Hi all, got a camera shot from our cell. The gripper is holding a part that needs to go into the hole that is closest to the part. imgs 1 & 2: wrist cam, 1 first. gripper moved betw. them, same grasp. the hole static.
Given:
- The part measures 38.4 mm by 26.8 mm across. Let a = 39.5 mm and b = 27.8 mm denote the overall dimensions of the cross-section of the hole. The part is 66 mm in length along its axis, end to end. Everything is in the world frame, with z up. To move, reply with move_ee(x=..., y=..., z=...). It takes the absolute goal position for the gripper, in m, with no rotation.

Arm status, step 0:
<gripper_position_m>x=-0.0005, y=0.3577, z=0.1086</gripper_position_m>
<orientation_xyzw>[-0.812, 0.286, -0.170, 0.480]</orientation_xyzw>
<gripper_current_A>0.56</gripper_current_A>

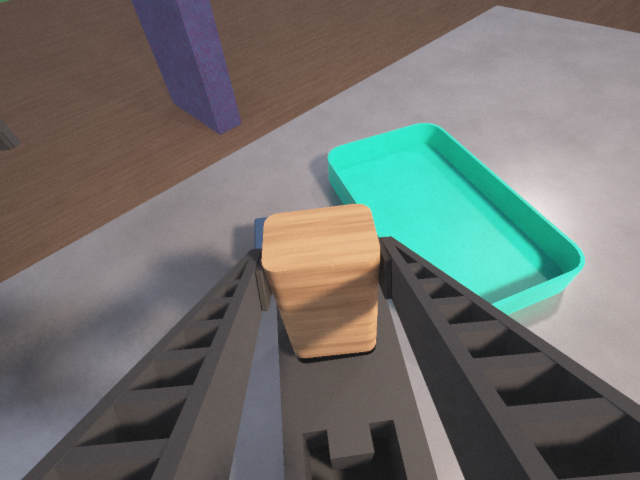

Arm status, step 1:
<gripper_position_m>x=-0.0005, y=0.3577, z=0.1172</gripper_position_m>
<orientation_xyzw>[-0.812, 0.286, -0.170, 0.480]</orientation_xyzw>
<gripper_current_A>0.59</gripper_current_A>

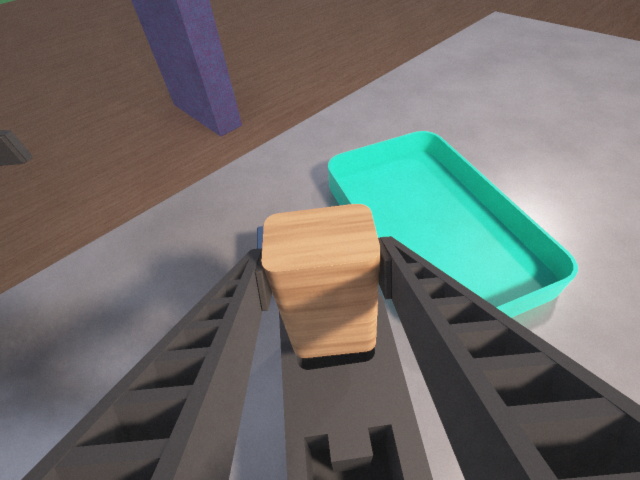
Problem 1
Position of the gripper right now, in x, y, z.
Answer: x=-0.0005, y=0.3577, z=0.1172

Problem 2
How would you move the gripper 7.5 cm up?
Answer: move_ee(x=-0.0005, y=0.3577, z=0.1922)
